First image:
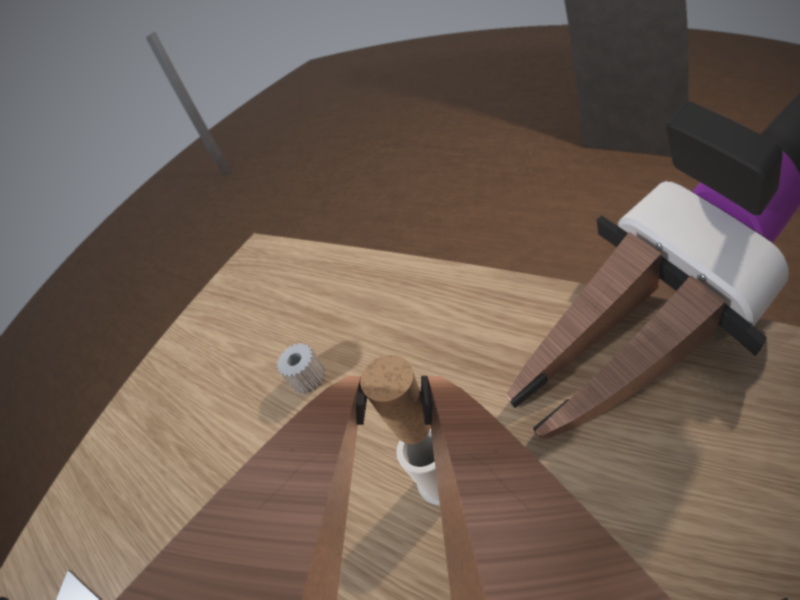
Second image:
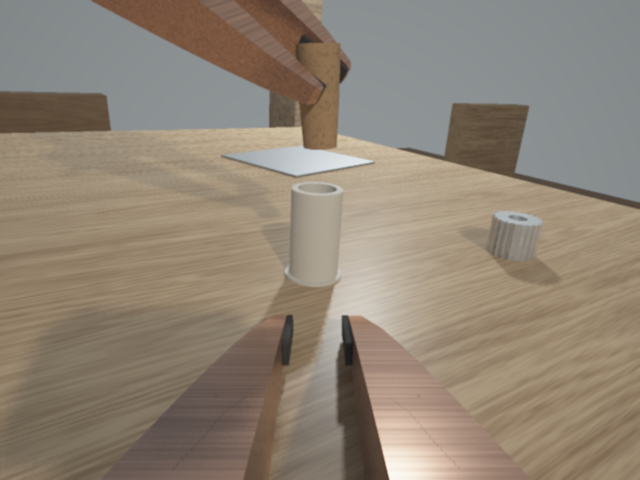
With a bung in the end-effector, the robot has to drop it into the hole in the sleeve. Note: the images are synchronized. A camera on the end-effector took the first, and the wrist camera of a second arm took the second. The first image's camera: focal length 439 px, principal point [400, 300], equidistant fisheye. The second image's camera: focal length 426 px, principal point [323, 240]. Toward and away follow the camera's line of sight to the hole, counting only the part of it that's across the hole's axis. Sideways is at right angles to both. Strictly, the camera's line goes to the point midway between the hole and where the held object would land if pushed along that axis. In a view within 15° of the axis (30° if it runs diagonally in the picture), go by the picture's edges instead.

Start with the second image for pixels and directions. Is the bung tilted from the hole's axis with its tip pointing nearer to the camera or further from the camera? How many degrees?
2° further

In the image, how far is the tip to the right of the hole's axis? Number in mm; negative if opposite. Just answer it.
0.3

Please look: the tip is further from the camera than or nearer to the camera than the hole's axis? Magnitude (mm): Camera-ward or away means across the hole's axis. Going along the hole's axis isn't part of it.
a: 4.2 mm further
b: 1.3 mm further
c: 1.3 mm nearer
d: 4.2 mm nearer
c
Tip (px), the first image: [412, 427]
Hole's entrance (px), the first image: [422, 448]
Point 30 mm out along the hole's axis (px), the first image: [402, 418]
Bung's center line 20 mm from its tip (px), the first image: [401, 406]
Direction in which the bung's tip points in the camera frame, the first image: [0.23, 0.64, 0.73]
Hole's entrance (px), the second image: [317, 188]
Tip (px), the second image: [320, 146]
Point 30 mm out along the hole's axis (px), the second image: [320, 121]
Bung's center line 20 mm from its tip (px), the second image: [319, 99]
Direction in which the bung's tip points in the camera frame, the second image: [0.02, 0.92, 0.40]
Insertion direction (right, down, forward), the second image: [-0.05, 0.93, 0.37]
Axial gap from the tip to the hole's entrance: 19.3 mm
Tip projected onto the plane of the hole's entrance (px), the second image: [317, 188]
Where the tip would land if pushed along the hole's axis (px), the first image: [424, 446]

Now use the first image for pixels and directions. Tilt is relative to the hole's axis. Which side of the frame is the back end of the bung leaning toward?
Right

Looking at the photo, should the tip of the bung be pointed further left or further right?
It should be pointed further right.
